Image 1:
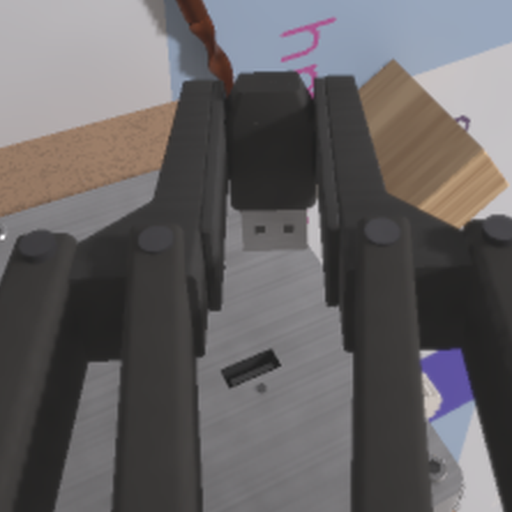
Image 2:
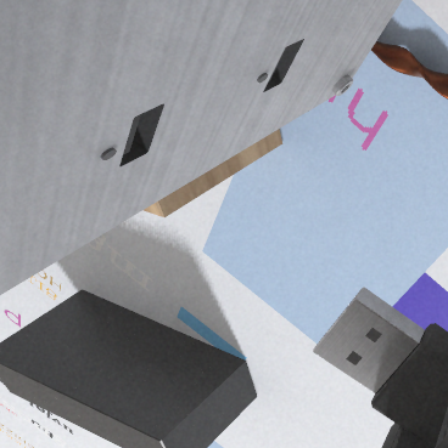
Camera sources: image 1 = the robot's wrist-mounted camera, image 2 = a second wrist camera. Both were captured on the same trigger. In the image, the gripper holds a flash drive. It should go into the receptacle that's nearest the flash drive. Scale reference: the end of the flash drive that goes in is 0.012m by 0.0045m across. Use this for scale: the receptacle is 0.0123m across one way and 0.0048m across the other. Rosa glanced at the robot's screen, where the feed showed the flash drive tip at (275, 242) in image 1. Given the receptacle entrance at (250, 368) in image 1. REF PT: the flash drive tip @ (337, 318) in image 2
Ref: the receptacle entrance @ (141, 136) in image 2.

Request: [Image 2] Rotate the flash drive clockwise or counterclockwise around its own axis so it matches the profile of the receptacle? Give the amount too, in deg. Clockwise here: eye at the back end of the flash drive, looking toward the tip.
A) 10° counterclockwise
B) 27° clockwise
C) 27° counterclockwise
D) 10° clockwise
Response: C
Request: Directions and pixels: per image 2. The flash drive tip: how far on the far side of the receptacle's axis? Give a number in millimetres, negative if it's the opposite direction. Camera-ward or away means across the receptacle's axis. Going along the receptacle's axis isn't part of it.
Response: 3.6
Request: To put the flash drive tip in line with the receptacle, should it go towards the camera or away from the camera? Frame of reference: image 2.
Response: Towards
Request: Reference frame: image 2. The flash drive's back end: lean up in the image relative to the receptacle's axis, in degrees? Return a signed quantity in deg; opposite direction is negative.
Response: 6
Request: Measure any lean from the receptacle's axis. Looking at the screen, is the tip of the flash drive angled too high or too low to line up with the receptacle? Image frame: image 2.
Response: Too low
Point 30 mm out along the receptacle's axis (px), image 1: (258, 275)
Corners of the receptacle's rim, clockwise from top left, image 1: (219, 370), (271, 348), (282, 366), (229, 389)
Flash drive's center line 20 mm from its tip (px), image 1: (271, 160)
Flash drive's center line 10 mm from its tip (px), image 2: (390, 355)
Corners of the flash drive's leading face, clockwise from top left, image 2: (363, 285), (354, 297), (310, 351), (321, 337)
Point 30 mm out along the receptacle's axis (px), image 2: (309, 283)
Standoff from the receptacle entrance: 36.6 mm
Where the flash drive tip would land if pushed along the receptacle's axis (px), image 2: (142, 148)
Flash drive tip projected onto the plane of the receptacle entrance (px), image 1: (264, 358)
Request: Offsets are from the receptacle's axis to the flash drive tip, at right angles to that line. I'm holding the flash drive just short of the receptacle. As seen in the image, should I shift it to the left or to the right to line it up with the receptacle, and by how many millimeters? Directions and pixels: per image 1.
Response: To the left, 2.7 mm
